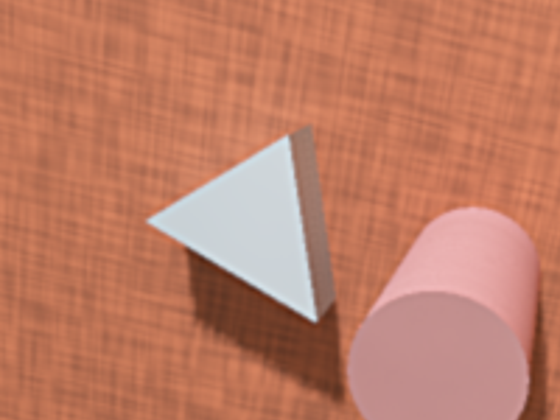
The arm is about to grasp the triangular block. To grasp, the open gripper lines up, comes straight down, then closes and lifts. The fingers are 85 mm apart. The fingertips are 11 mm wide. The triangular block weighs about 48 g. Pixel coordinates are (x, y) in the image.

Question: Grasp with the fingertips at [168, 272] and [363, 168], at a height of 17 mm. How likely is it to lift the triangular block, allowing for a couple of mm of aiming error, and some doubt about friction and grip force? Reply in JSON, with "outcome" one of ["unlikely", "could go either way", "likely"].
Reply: {"outcome": "could go either way"}
